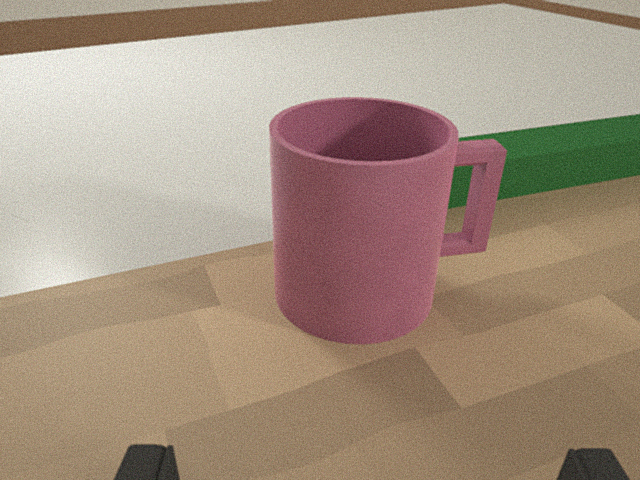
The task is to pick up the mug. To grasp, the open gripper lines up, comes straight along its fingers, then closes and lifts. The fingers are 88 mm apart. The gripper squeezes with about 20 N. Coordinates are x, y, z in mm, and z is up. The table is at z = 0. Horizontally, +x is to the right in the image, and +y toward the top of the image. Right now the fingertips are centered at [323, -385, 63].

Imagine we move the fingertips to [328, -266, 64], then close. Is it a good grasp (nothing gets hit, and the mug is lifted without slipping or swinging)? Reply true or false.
false
